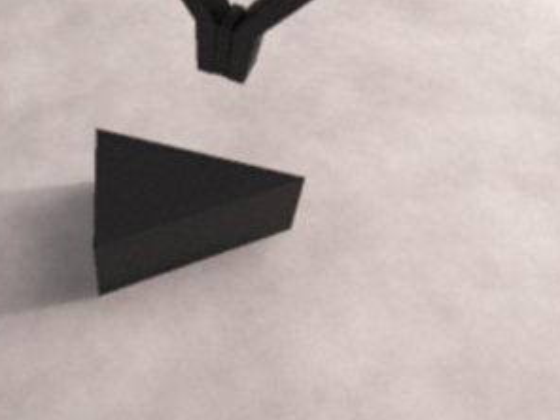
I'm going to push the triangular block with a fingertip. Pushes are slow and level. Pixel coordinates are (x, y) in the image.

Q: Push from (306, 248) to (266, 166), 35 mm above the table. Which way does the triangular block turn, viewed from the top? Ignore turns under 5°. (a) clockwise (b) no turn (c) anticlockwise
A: c

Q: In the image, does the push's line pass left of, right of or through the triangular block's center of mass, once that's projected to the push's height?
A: Right of it

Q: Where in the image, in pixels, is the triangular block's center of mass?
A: (164, 208)
